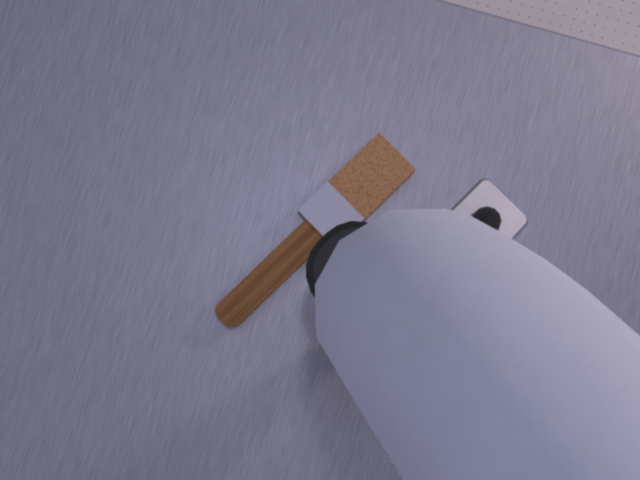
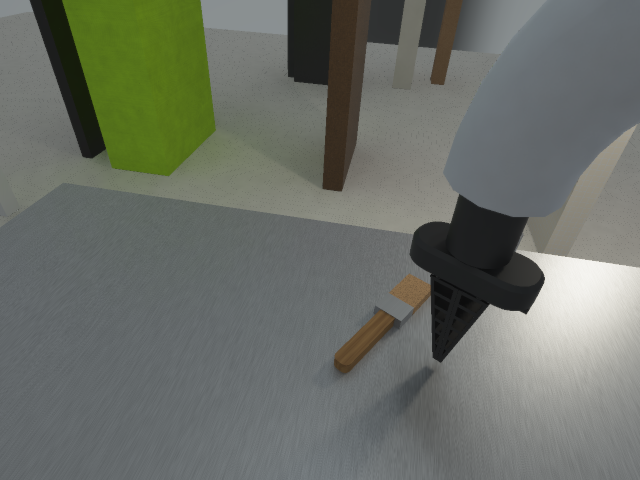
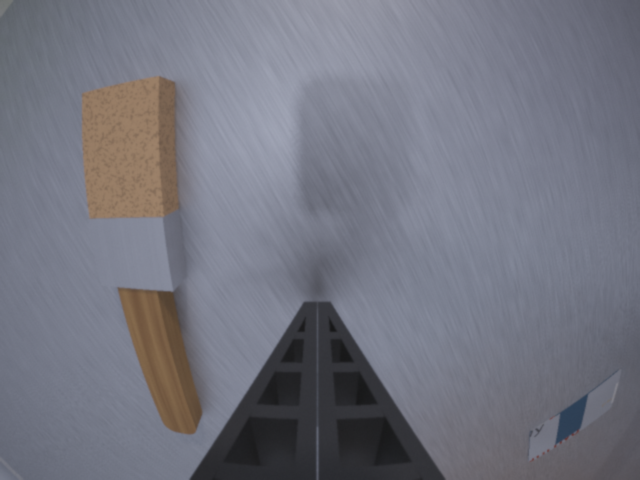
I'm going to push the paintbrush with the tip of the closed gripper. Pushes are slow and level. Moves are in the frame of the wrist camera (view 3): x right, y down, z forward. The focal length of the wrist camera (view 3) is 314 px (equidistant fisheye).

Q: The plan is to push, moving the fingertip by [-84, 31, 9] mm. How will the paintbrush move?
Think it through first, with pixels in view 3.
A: The push goes from [317, 314] to [130, 365].
In view 3, it goes mostly left.
The center of mass is at [141, 273].
The push's line passes below the center of mass.
Pushing left, below the center of mass, turns it clockwise.
Answer: It slides, and turns clockwise by about 20° (seen from above).
